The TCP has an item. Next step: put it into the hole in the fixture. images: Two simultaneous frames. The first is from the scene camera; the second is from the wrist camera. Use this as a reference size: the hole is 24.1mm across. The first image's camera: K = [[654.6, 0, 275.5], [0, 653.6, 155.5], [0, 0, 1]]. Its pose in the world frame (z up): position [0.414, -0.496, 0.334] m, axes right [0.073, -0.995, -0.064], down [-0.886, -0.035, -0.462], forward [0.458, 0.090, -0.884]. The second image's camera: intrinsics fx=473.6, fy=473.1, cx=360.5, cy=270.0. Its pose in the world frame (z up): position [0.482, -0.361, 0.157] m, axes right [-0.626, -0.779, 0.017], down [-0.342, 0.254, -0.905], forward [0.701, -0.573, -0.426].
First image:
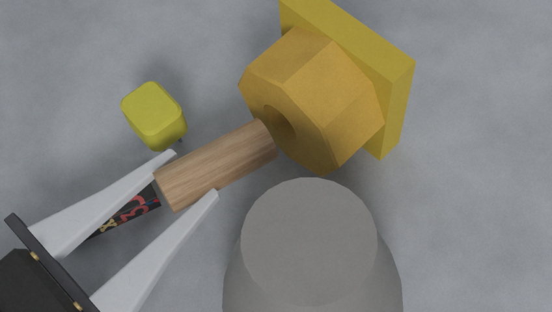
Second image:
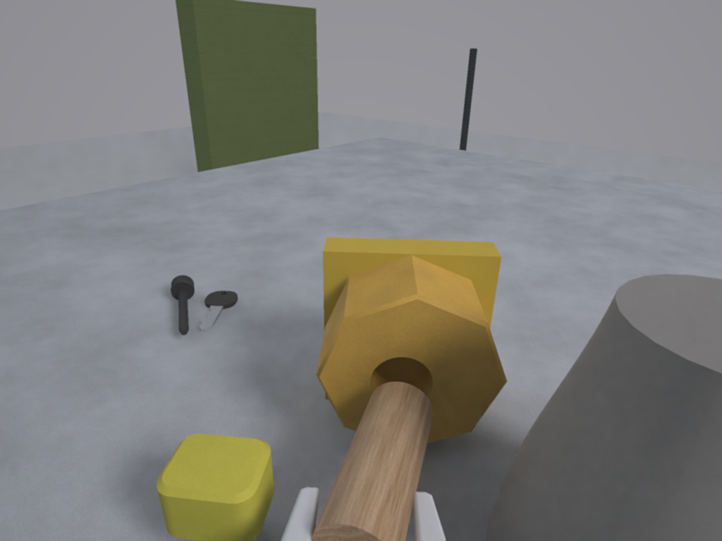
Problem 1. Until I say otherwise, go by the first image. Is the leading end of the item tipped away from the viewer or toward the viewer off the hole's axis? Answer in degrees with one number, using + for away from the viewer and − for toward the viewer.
-5

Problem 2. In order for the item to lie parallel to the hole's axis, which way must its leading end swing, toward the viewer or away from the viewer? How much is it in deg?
5° away

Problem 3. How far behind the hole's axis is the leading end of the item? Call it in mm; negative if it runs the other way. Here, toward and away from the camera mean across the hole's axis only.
3.9

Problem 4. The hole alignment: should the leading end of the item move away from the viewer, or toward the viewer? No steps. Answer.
Toward

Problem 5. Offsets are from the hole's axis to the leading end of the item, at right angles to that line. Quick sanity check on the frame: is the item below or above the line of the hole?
Below

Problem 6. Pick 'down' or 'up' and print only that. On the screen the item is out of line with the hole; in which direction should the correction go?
up

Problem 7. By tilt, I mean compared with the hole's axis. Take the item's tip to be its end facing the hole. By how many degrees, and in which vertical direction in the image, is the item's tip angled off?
14° down

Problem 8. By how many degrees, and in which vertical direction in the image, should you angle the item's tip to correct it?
14° up

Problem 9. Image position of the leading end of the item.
(266, 138)

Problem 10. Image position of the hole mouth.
(279, 122)

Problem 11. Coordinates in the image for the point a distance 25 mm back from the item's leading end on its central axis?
(224, 160)

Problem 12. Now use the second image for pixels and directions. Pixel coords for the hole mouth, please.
(401, 382)

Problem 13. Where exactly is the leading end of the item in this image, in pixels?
(401, 408)

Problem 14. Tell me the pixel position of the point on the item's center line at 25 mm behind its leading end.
(385, 458)

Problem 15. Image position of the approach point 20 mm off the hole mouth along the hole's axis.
(403, 419)

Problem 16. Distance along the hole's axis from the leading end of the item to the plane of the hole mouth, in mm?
9.6 mm

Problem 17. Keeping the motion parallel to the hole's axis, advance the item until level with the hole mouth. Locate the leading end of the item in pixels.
(400, 391)

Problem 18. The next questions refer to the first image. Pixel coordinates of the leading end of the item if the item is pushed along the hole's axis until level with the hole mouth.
(279, 126)

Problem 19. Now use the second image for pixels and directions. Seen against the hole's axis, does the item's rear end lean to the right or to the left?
Left
